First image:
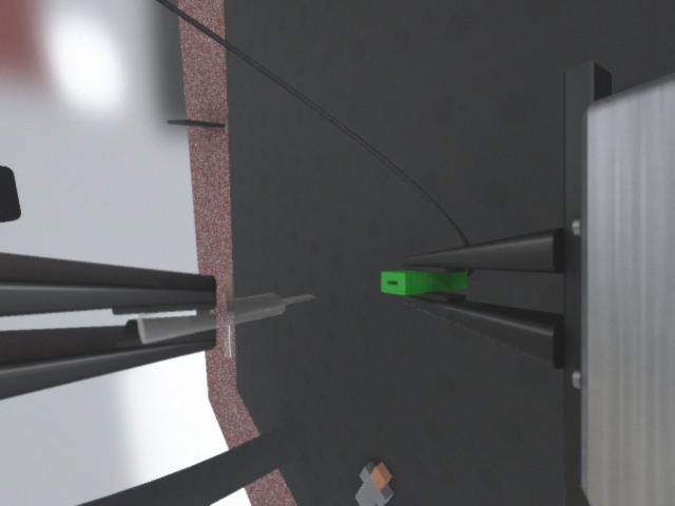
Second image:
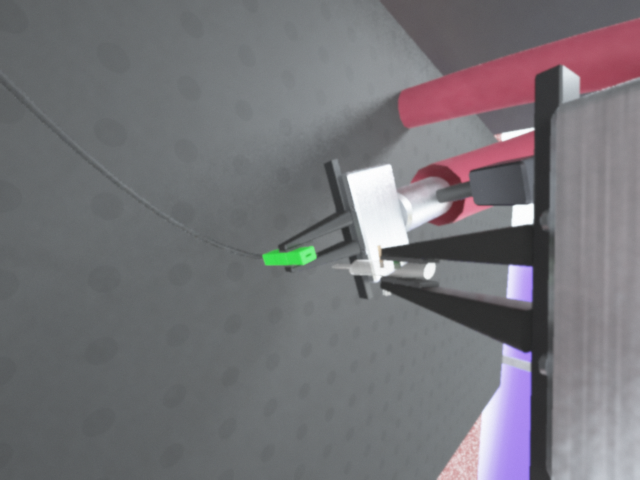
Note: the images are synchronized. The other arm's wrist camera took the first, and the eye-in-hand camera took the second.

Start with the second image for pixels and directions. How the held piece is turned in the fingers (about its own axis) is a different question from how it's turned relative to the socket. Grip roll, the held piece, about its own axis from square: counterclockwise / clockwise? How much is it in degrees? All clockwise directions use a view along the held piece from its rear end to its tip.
15° counterclockwise

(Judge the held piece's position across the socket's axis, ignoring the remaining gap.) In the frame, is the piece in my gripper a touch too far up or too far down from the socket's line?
down

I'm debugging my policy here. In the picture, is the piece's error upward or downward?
Downward

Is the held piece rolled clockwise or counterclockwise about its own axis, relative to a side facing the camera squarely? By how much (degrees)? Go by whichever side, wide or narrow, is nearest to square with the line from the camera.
Can't tell exactly from this view: probably between 6° counterclockwise and 48° counterclockwise. I'd look again from closer, or from another side.

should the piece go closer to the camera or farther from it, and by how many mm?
farther from the camera, 8 mm

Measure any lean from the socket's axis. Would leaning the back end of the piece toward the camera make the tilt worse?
No

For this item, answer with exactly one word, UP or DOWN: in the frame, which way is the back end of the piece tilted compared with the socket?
DOWN

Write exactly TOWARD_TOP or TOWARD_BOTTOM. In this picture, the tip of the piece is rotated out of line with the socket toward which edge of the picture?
TOWARD_TOP
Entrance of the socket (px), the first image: [392, 282]
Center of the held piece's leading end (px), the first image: [311, 296]
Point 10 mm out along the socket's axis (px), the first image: [372, 284]
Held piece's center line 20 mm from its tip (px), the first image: [257, 306]
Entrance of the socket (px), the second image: [308, 255]
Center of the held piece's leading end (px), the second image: [334, 266]
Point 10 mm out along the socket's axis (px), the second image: [319, 254]
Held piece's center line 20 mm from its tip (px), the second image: [367, 267]
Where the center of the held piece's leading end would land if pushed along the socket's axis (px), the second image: [298, 266]
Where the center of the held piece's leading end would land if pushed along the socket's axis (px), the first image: [373, 290]

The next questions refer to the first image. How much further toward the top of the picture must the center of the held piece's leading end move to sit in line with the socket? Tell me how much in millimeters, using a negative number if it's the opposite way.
2

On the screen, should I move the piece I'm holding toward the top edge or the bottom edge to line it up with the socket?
top
